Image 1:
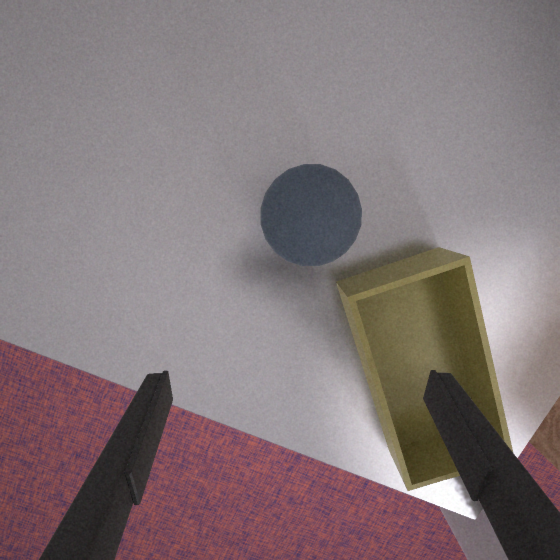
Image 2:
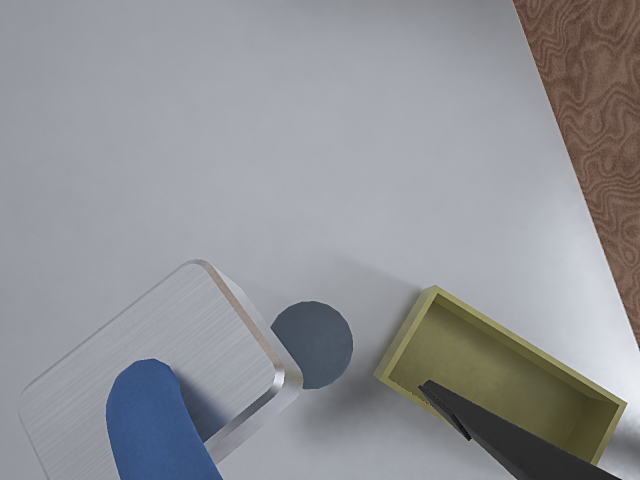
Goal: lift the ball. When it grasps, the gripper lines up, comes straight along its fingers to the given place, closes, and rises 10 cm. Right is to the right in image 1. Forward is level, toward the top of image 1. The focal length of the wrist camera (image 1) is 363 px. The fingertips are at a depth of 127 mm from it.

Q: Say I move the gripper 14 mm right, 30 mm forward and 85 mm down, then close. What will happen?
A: It slips out as the fingers close.

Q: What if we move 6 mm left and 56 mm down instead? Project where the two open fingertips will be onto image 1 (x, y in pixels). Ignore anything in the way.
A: (188, 328) and (367, 328)
